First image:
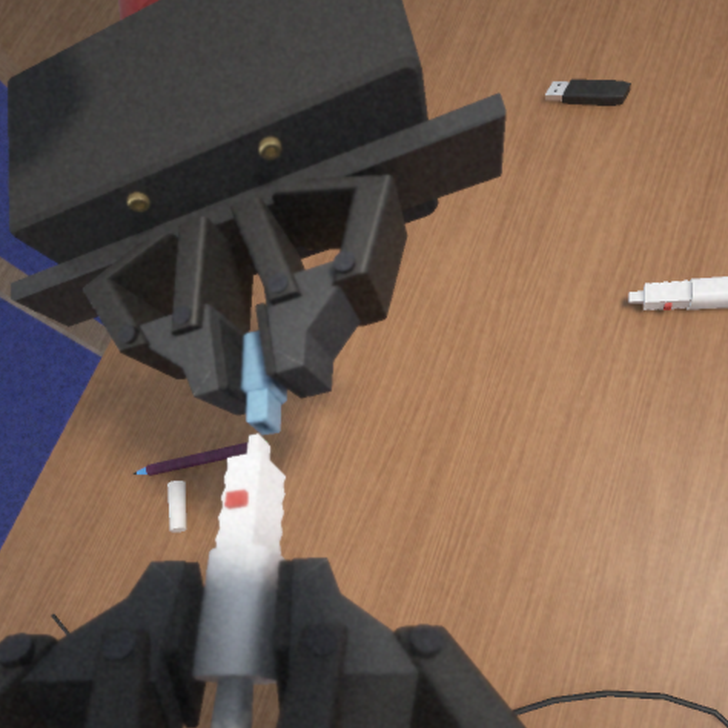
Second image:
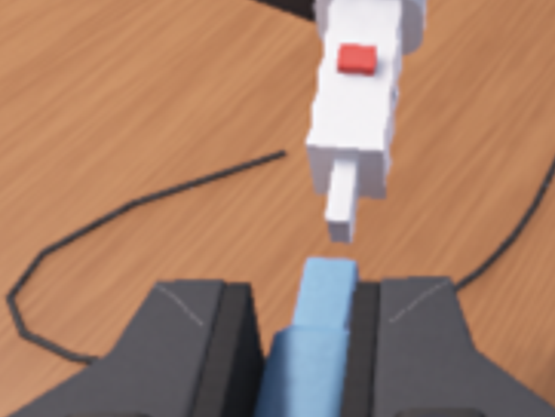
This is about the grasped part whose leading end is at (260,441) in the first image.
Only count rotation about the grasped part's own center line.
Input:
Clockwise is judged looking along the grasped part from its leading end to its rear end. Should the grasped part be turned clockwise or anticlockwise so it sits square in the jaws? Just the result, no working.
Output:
anticlockwise
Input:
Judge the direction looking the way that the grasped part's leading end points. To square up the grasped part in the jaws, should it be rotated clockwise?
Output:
yes
